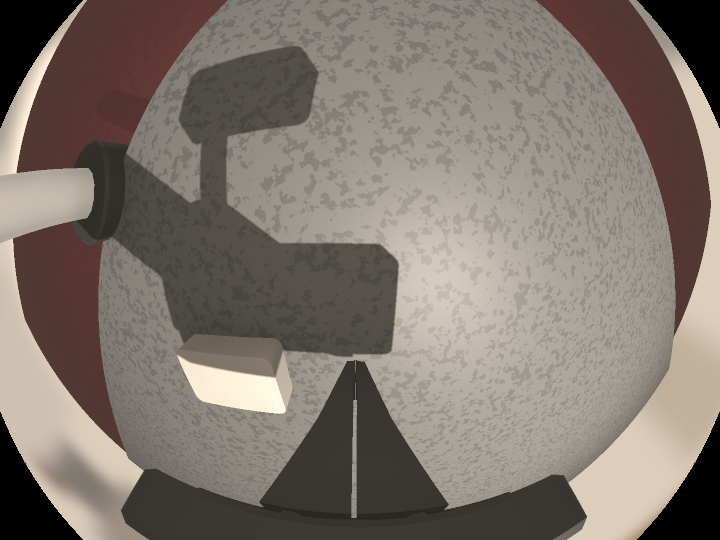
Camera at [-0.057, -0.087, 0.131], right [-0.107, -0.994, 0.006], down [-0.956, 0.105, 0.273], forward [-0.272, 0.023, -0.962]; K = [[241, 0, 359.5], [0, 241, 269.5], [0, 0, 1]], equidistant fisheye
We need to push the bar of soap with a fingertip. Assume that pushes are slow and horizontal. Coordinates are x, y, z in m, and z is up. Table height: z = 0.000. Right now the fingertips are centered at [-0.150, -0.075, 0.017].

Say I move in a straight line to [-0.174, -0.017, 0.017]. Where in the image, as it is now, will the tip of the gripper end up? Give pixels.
[276, 396]

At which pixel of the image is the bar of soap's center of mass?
[233, 373]

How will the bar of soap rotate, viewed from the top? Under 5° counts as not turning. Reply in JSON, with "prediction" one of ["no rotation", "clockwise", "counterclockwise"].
{"prediction": "clockwise"}

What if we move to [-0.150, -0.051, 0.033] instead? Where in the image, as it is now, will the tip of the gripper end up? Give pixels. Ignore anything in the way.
[313, 389]

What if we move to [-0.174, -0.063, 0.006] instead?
[342, 385]

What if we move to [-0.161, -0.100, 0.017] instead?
[398, 377]
